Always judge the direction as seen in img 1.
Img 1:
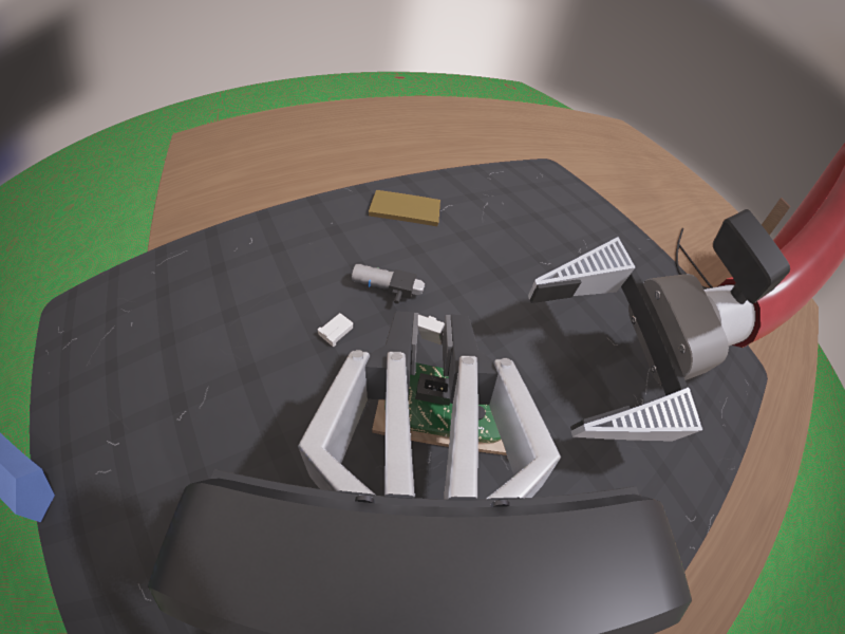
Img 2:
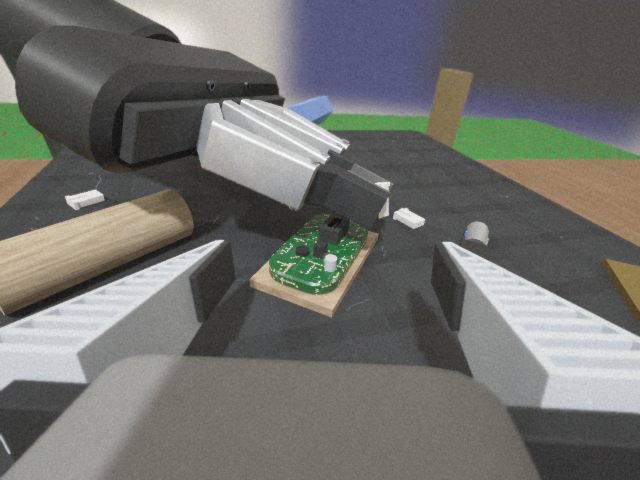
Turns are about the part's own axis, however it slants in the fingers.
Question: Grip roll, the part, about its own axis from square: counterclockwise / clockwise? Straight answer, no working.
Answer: clockwise
